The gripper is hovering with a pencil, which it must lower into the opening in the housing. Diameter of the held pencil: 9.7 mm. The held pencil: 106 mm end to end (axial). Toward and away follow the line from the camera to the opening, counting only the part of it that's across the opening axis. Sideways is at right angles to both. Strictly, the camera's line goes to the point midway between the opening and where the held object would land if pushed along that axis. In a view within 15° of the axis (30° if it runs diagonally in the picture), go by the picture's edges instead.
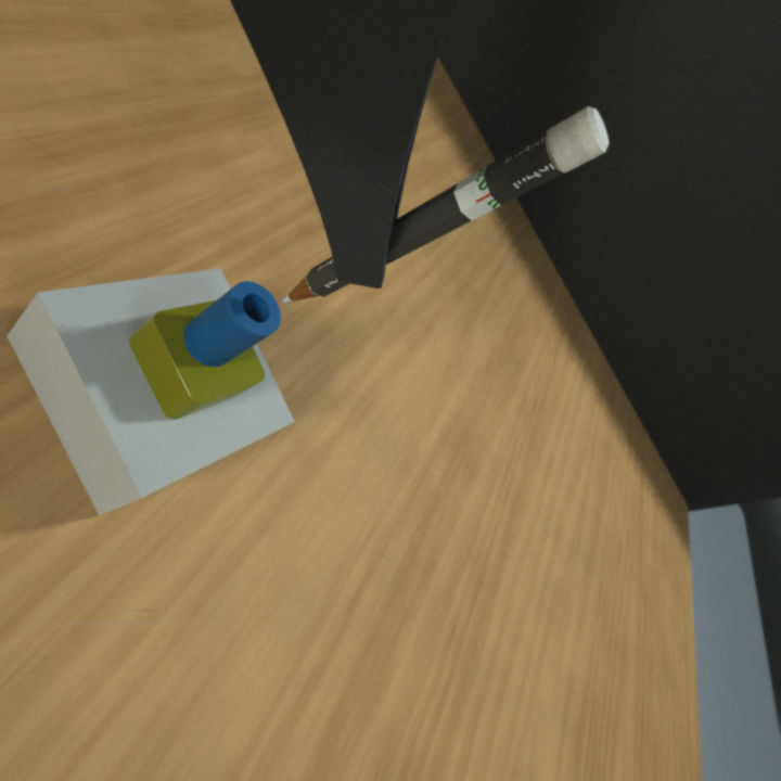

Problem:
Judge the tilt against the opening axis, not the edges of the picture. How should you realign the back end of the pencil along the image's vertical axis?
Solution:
Tilt it up
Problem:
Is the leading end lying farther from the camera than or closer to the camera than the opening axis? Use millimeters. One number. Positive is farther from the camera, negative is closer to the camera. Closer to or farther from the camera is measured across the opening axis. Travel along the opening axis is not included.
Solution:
6
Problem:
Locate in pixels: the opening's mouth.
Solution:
(256, 308)
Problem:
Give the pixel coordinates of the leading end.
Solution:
(284, 301)
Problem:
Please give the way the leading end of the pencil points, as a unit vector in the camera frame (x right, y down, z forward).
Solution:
[-0.75, 0.23, 0.62]
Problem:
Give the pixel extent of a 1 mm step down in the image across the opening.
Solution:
3.1
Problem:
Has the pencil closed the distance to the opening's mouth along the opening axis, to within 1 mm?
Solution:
No
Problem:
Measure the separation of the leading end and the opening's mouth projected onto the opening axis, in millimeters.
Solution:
6 mm
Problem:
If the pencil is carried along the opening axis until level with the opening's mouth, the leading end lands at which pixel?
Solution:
(272, 309)
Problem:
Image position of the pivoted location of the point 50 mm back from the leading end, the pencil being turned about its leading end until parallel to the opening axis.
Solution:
(392, 226)
